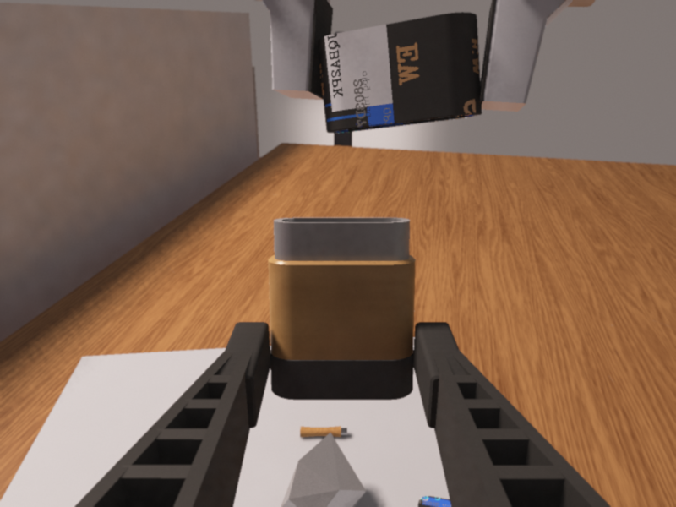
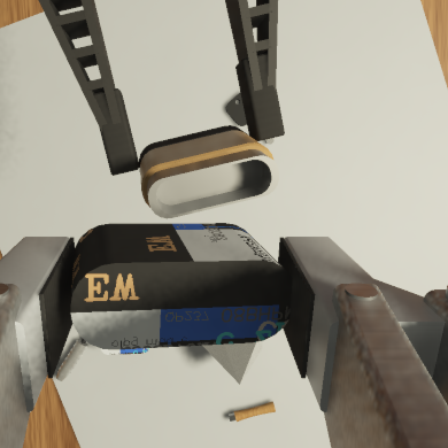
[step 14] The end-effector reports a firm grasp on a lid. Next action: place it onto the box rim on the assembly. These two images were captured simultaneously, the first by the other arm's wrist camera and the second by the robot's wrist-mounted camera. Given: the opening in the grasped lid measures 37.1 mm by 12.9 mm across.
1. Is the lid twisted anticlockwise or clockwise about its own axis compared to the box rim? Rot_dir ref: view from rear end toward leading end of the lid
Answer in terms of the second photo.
clockwise
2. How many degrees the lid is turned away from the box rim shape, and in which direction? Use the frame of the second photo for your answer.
16° clockwise
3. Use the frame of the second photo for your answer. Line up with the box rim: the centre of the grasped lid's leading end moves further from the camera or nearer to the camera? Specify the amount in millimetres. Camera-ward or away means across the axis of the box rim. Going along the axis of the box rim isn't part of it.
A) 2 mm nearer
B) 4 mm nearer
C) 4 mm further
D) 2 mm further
B
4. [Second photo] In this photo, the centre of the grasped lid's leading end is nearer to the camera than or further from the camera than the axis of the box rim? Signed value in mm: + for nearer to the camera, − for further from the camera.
-4
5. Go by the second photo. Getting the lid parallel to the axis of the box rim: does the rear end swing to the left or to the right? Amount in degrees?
left, 6°
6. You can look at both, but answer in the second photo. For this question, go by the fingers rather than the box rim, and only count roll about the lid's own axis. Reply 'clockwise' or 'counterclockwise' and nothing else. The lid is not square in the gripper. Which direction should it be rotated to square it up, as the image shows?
counterclockwise
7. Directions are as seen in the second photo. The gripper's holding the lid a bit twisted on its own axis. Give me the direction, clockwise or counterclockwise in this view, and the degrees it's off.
Clockwise, 3°
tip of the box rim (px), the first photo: [341, 220]
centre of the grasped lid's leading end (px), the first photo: [401, 124]
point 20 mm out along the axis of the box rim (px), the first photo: [341, 141]
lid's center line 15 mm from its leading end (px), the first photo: [397, 64]
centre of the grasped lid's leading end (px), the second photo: [166, 258]
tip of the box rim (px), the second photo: [214, 187]
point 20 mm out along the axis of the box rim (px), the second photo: [227, 209]
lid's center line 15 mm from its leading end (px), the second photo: [179, 286]
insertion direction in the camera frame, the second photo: [-0.08, -0.33, 0.94]
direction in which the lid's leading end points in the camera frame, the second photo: [-0.18, -0.30, 0.94]
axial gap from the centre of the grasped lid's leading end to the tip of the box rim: 25 mm
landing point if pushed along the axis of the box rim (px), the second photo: [160, 223]
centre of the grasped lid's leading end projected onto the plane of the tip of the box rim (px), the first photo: [400, 217]
